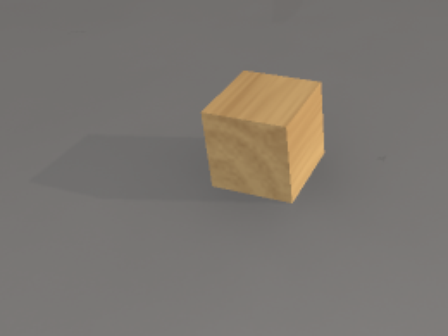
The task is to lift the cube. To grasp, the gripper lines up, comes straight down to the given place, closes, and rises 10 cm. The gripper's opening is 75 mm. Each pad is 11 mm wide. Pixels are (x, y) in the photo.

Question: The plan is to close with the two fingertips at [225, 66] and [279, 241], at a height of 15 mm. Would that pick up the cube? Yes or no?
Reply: Yes
